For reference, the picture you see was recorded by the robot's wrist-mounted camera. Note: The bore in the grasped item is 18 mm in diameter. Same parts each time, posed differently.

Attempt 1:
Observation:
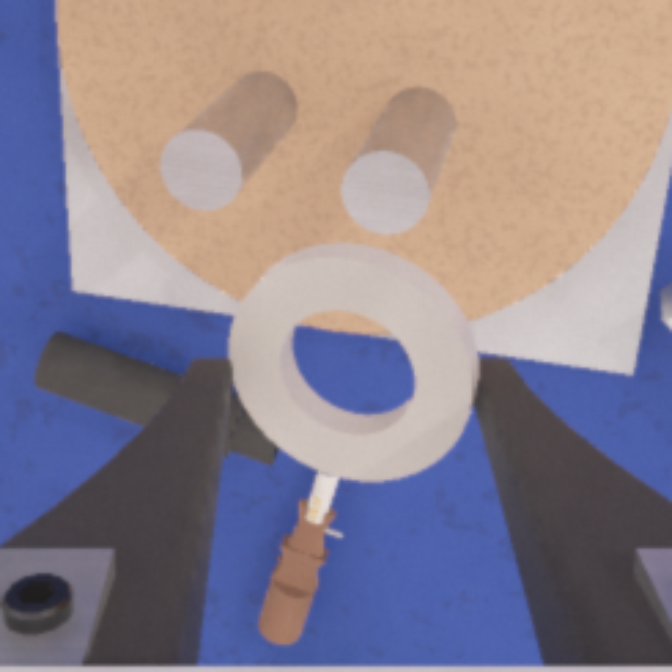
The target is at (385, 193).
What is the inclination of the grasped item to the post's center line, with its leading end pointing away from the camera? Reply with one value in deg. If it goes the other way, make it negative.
-2
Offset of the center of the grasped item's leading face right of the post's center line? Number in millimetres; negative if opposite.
6.0
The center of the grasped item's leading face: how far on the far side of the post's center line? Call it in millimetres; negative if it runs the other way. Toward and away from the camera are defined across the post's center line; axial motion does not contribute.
-2.2

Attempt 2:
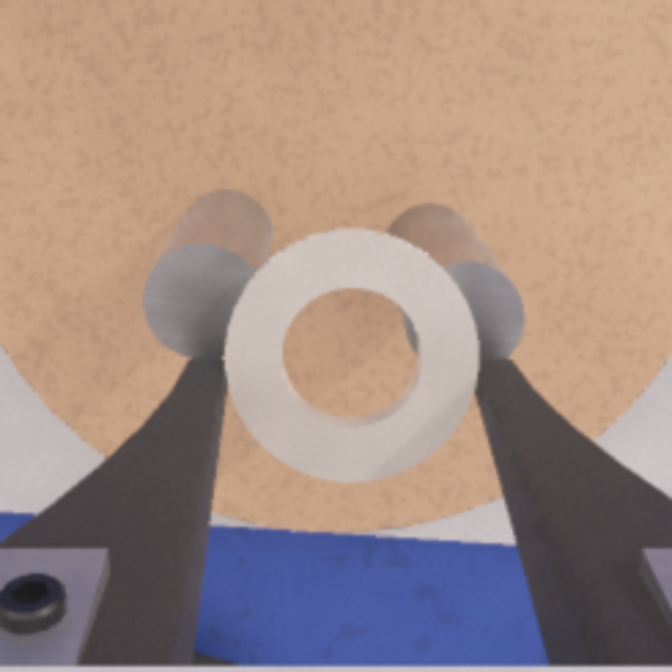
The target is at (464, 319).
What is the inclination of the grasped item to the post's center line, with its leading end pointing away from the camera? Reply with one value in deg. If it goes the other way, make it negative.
7
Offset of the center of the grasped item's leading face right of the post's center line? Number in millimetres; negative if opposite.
-15.6

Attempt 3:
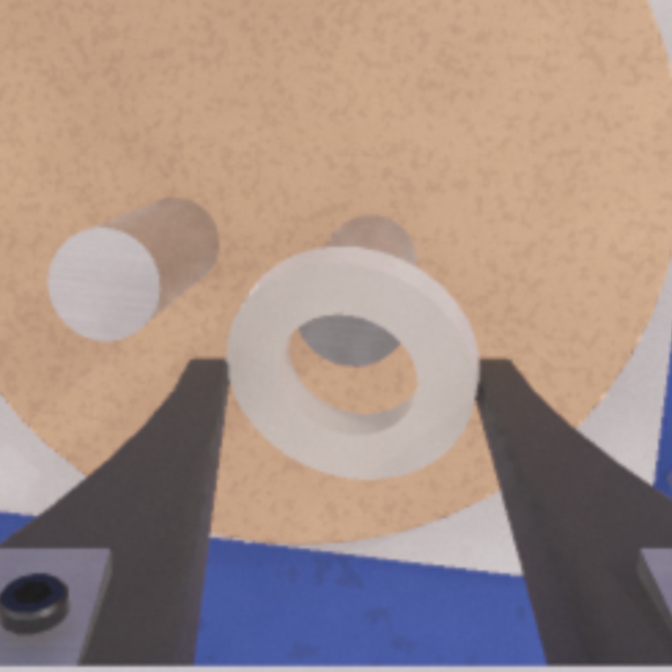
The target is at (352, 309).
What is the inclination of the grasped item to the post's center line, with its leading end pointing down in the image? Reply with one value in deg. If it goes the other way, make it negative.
-18
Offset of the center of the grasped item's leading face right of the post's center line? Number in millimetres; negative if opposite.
0.8
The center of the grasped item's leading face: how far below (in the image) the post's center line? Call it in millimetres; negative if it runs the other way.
5.0

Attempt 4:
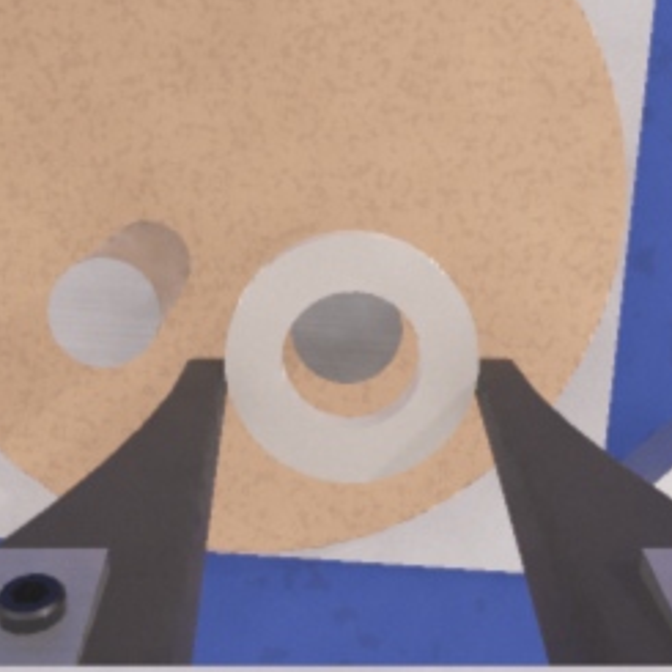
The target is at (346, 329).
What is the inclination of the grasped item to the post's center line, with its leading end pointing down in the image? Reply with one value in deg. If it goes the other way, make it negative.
0
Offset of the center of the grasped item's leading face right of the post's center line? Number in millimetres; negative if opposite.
0.0
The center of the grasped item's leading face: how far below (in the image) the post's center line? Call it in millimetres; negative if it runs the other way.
0.0

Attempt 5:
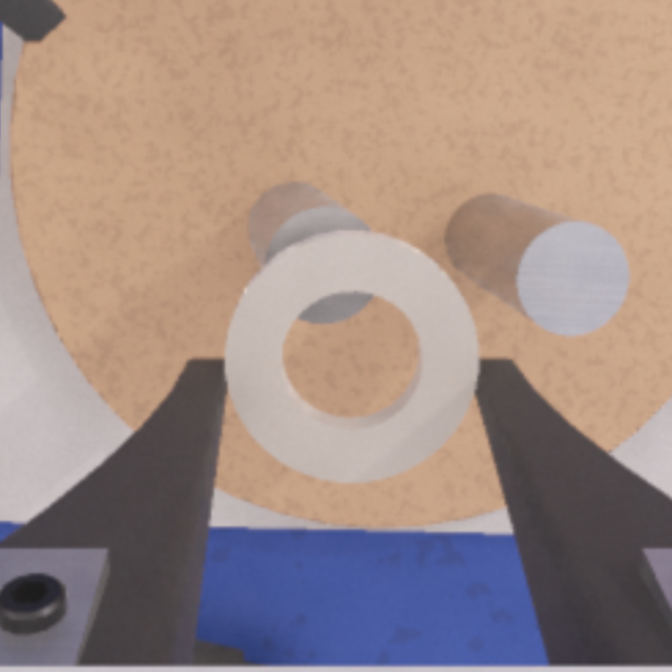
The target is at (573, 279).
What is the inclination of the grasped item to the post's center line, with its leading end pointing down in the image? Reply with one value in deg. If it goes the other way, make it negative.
-1
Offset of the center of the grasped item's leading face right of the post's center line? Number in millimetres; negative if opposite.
-31.8
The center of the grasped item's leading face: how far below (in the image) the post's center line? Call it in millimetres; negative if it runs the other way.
8.2

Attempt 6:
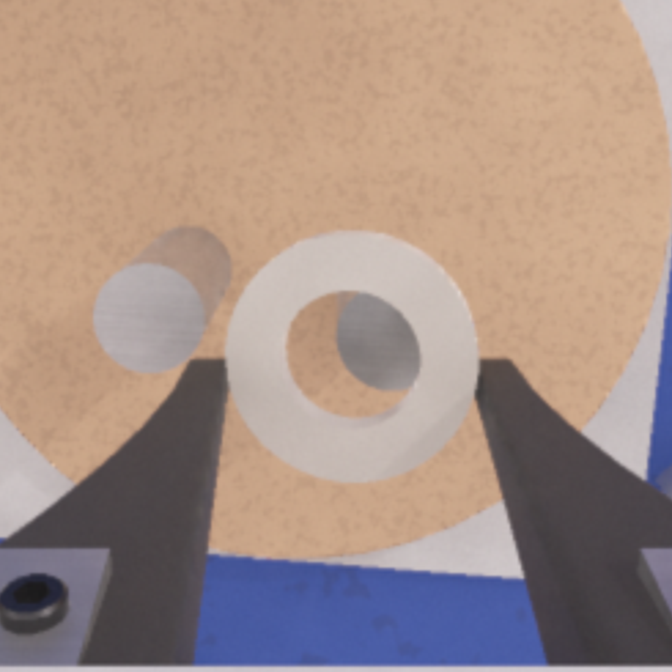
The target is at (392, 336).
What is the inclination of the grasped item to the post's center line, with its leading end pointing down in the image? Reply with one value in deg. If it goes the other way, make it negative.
1
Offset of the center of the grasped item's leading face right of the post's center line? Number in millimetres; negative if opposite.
-5.7
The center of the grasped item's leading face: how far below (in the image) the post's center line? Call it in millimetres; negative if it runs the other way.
-0.8

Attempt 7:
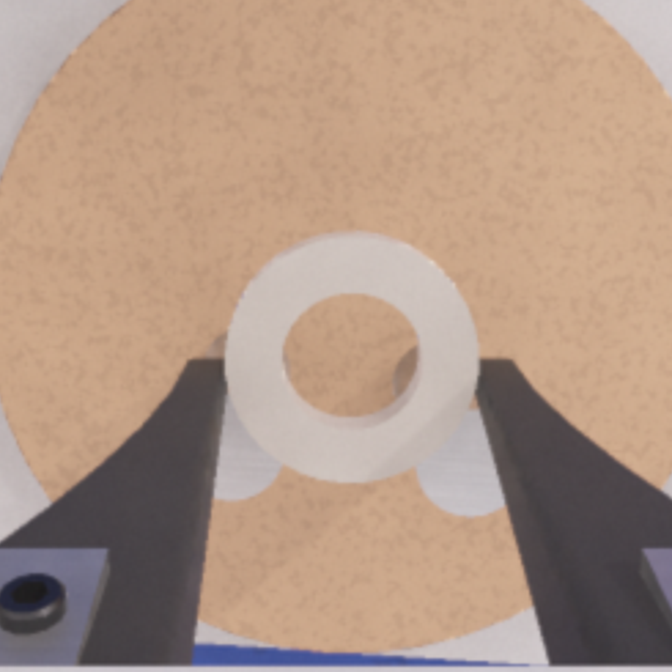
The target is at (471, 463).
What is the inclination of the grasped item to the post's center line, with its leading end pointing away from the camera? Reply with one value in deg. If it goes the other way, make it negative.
-1
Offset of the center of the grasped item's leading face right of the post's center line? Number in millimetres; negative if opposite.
-11.0
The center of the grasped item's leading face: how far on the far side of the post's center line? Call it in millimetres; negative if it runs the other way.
-23.9
